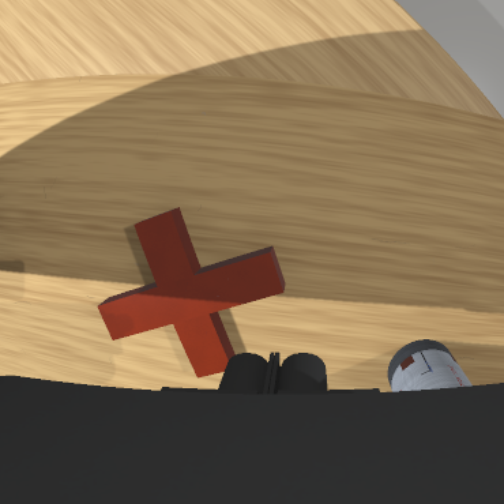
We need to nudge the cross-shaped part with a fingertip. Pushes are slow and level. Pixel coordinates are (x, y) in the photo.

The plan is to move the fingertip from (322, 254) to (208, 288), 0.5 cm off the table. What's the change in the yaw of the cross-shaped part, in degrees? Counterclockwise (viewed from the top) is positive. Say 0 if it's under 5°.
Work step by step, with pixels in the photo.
In the photo, it goes mostly left.
The center of mass is at (186, 295).
The push's line passes through the center of mass.
Pushing left, through the center of mass, slides it with almost no turn.
Answer: 0
